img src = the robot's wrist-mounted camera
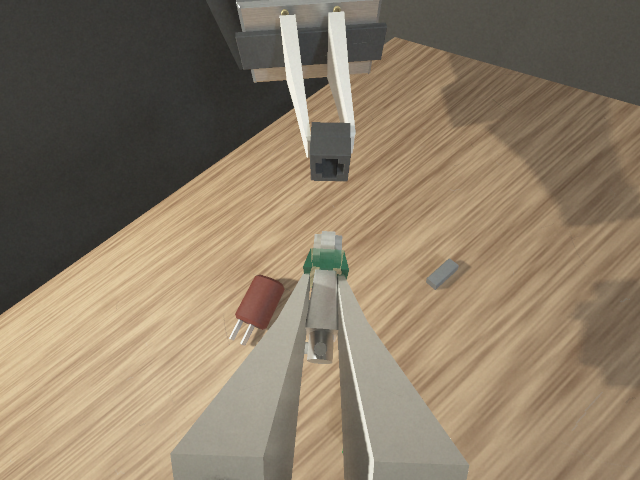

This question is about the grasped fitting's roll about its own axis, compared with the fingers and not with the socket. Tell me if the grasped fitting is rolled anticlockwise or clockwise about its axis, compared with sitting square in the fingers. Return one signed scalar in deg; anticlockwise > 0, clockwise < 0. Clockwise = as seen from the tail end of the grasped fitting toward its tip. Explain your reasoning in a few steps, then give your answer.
Across its tip, its midline runs from (315,236) to (341,238)
Square in the fingers, that would run from (315,236) to (341,238)
So it's rolled about 0°
Final answer: 0
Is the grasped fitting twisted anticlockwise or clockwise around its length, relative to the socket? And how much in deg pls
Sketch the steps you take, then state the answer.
Across its tip, its midline runs from (315,236) to (341,238)
Matched to the socket, that would run from (315,236) to (341,238)
So it's rolled about 0°
Final answer: 0°
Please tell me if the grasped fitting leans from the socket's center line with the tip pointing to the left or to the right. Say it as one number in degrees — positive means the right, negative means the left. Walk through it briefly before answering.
Tip at (328,237)
50 mm back along its center line: (320,349)
If it were straight, that would be at (326,349)
The difference has a component of 5.5 px to the left
At about 2.53 px/mm, that's 5.5 / 2.53 = 2.2 mm
Its tail end leans asin(2.2 / 50) = 3° that way, so its tip points to the right
Final answer: 3
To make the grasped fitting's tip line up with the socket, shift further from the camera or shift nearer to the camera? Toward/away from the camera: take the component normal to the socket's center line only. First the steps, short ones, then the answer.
Tip at (328,237), socket at (329,169)
Gap along the axis ≈ 38.1 mm
Pushed straight in, it lands at (329,174)
Its miss has a component of 5.4 px further from the camera
Scale that way ≈ 1.26 px/mm
Offset = 5.4 / 1.26 = 4.3 mm
Final answer: Nearer
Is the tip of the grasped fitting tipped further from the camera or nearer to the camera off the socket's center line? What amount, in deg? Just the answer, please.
0°
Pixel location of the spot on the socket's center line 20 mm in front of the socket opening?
(329,200)
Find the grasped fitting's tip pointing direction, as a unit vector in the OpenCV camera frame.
[0.07, -0.89, 0.45]
